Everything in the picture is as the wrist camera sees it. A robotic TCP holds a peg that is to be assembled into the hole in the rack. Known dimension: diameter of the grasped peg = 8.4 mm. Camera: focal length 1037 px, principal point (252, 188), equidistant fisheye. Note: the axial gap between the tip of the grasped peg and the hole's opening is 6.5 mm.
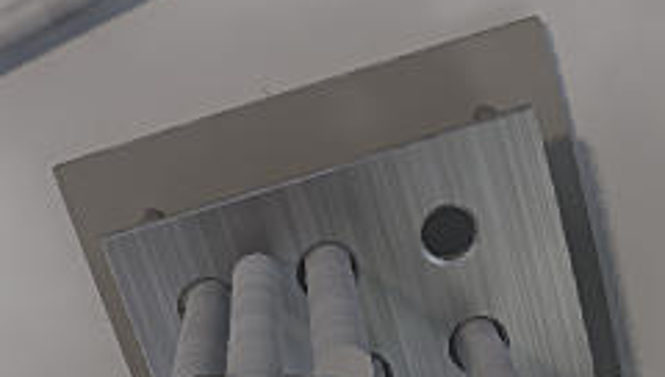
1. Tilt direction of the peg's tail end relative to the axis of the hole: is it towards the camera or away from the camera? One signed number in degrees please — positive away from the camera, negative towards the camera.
6

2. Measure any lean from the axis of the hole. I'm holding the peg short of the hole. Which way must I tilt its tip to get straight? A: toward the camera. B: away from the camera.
B

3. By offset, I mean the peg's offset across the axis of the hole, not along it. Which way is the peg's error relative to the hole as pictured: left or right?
Left

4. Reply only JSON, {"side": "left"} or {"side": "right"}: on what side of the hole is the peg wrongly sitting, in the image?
{"side": "left"}
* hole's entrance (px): (449, 235)
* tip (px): (257, 275)
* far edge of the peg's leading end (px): (263, 296)
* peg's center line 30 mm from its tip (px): (256, 364)
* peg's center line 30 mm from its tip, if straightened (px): (254, 344)
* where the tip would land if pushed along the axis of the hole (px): (257, 263)
